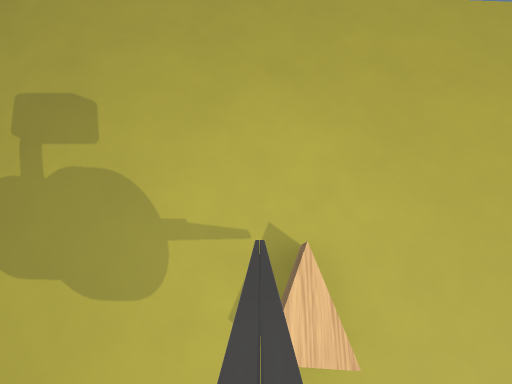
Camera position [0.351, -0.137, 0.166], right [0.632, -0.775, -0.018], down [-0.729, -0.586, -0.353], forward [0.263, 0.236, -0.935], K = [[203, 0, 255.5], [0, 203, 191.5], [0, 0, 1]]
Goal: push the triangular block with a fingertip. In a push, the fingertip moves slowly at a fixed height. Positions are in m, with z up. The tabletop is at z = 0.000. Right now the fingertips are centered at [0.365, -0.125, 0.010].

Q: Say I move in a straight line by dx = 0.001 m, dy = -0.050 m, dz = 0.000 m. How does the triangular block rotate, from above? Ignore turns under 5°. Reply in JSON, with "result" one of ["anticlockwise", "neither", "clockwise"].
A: {"result": "clockwise"}

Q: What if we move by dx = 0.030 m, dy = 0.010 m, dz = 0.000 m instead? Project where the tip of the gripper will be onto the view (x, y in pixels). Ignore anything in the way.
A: [273, 204]
